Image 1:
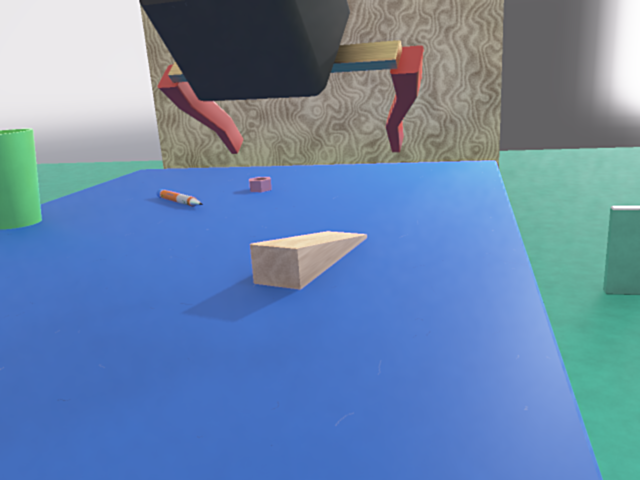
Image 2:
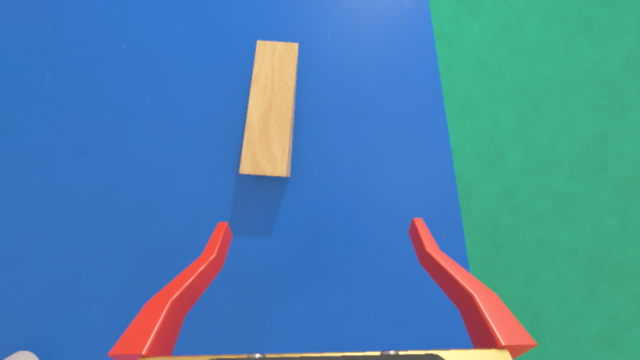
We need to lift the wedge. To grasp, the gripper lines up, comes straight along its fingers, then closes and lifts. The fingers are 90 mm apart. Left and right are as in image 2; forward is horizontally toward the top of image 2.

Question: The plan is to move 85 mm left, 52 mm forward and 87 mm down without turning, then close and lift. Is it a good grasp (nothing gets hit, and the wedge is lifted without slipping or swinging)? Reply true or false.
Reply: false
